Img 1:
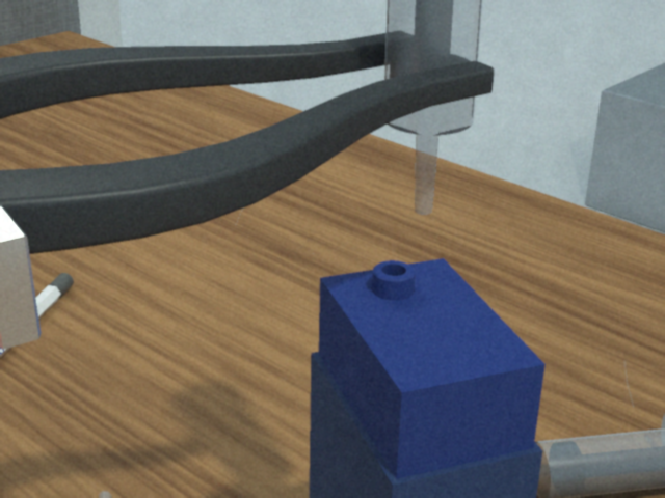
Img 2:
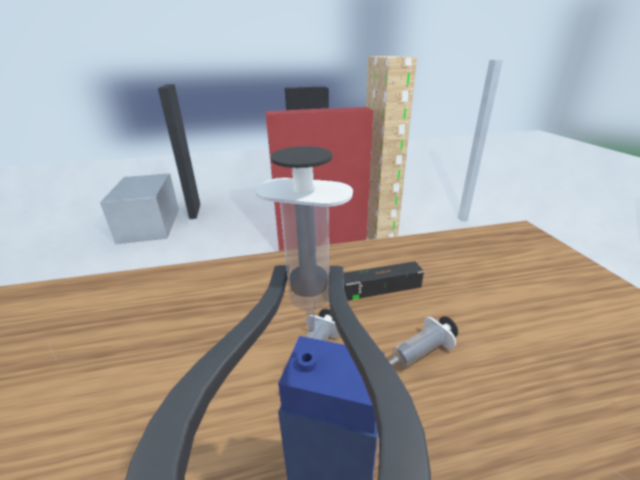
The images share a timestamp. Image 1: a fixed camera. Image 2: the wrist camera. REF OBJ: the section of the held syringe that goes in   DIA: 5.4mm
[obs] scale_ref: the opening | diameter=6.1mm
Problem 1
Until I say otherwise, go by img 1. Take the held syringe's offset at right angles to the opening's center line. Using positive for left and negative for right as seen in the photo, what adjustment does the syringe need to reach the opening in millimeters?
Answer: +6 mm

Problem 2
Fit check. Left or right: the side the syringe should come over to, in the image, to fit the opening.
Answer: Left

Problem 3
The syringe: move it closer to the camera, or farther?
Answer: Closer

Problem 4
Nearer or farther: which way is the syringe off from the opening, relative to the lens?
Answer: Farther

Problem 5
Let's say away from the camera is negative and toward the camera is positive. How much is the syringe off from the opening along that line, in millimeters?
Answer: -1 mm
